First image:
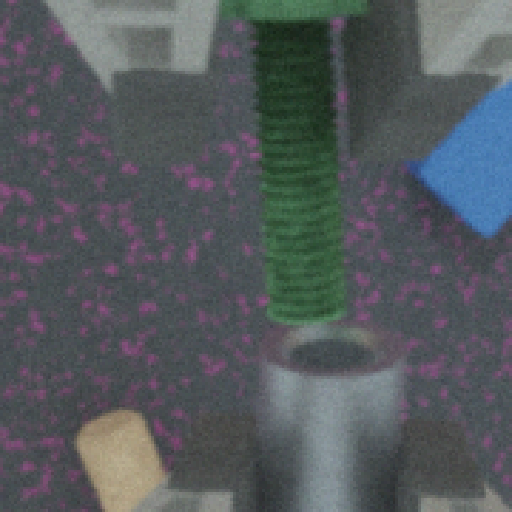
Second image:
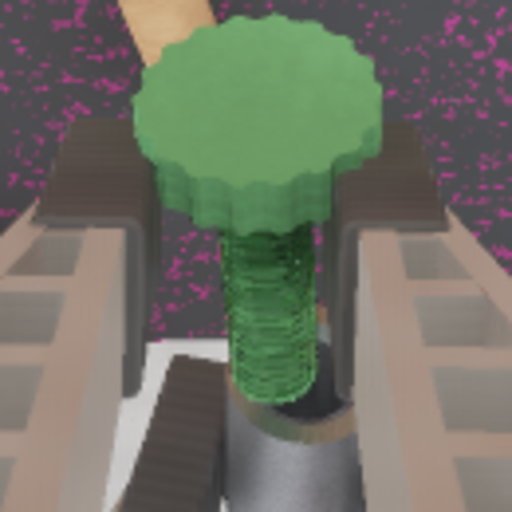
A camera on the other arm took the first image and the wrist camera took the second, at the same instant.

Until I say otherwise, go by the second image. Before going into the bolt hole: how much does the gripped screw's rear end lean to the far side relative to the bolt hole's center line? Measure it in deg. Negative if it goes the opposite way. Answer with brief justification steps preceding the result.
Leading end at (274, 369)
30 mm back along its center line: (263, 185)
If it were straight, that would be at (283, 199)
The difference has a component of 13.4 px to the far side
At about 7.75 px/mm, that's 13.4 / 7.75 = 1.7 mm
Its rear end leans asin(1.7 / 30) = 3° that way, so its leading end points to the near side
Answer: 3

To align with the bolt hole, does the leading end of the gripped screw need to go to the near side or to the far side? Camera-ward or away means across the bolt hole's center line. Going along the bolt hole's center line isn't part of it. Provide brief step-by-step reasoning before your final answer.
The second image: leading end at (274, 369), bolt hole at (307, 371)
The first image: leading end at (307, 312), bolt hole at (332, 345)
Let g be the gap along the axis, d the offset away from the second image's camera, and s the offset to the right in the second image
s ≈ -3.8 mm
In the second image it looks 0.0 mm out along the axis: 0.55 g + 0.84 d + 0.02 s = 0.0
In the first image it looks 4.0 mm out along the axis: 0.91 g + 0.4 d + 0.06 s = 4.0
Solving: g = 6.5 mm, d = -4.1 mm
Answer: Far side

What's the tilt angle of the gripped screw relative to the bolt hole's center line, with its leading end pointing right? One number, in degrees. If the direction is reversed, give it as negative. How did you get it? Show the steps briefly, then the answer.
Leading end at (274, 369)
30 mm back along its center line: (263, 185)
If it were straight, that would be at (283, 199)
The difference has a component of 20.8 px left
At about 9.94 px/mm, that's 20.8 / 9.94 = 2.1 mm
Its rear end leans asin(2.1 / 30) = 4° that way, so its leading end points right
Answer: 4
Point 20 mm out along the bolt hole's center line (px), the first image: (337, 196)
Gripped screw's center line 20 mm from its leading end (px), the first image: (298, 151)
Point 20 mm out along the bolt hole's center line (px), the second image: (315, 268)
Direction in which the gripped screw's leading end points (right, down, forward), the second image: [0.00, 0.79, 0.62]
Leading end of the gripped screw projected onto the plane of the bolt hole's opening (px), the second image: (272, 400)
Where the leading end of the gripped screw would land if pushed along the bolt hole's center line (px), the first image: (306, 360)

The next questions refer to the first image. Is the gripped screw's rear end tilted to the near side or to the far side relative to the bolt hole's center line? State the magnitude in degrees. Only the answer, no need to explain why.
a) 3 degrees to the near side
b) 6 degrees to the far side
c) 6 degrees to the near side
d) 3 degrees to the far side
d

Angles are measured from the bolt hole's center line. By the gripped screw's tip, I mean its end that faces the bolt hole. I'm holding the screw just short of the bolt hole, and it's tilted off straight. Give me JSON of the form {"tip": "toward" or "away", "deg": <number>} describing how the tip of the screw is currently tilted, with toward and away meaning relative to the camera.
{"tip": "toward", "deg": 3}
